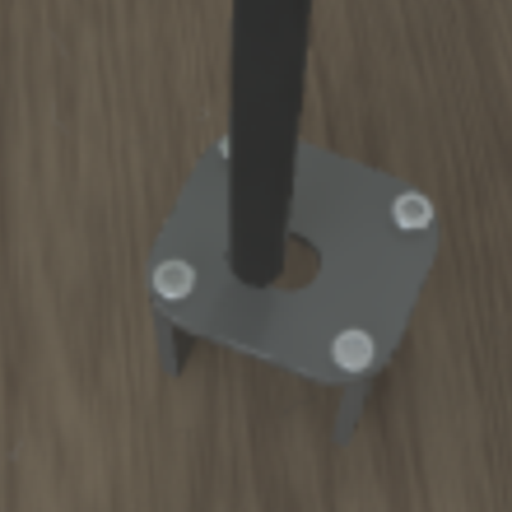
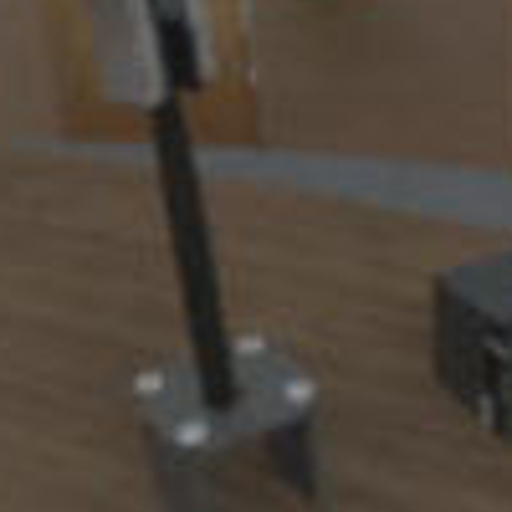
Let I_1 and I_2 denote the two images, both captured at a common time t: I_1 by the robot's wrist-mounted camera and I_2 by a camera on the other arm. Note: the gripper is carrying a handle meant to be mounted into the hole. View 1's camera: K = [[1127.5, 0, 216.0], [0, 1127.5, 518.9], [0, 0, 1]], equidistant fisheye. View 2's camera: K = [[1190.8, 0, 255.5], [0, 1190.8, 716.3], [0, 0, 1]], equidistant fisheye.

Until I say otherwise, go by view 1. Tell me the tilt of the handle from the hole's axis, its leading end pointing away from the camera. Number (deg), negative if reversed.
-3

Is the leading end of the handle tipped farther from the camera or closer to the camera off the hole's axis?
closer

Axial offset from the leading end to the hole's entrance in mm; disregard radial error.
0.3 mm

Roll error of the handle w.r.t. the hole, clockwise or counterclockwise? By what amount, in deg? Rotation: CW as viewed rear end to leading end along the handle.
counterclockwise, 8°

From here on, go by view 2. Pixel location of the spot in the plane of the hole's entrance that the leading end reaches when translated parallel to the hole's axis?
[222, 409]

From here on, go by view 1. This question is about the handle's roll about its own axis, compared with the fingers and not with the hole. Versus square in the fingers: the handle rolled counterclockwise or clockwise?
clockwise

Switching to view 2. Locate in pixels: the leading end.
[222, 408]

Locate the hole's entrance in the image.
[223, 397]

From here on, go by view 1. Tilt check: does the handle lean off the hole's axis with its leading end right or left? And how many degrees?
left, 1°

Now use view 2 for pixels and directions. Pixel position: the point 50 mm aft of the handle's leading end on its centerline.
[184, 209]

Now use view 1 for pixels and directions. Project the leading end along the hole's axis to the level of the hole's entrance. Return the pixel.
[254, 276]

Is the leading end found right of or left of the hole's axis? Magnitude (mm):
left, 3.7 mm

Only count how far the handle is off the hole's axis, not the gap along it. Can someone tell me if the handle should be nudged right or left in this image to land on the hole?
It should be nudged right.

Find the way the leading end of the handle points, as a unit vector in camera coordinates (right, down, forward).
[0.00, 0.28, 0.96]

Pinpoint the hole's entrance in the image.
[281, 258]

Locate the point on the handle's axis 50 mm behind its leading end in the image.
[269, 47]

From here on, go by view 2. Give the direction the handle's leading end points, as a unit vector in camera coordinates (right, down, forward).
[0.14, 0.67, 0.73]

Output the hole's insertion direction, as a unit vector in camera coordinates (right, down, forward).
[0.11, 0.63, 0.77]

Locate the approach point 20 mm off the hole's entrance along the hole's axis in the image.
[212, 324]

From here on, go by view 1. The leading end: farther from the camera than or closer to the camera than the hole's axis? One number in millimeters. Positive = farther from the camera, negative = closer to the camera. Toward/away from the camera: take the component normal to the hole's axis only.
-3.1

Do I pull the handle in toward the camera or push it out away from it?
Push it out away from the camera, 3.1 mm.

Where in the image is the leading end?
[254, 276]
